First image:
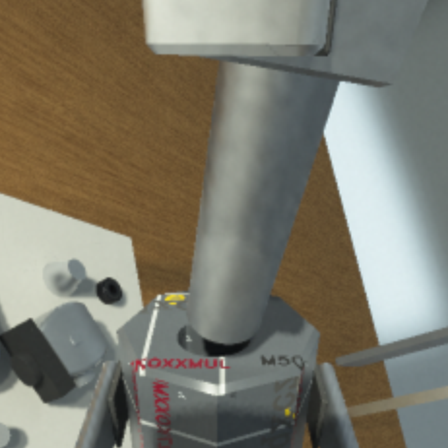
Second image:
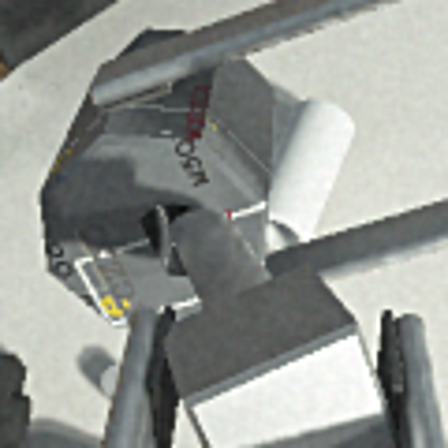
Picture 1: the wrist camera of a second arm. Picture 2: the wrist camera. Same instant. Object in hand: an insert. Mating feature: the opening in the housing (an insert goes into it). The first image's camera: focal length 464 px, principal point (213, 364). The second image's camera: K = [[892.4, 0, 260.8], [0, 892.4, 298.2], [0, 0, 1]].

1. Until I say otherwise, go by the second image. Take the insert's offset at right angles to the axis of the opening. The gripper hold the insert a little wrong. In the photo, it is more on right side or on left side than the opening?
Right side
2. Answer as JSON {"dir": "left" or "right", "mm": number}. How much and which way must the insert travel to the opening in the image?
{"dir": "left", "mm": 5.3}
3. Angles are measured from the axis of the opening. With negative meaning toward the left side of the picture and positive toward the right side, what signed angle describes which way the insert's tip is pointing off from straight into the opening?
-12°
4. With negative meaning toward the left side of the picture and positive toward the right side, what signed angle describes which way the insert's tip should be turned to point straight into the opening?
+12°
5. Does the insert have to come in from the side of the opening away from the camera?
No
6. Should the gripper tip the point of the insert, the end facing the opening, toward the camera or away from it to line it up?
Toward the camera
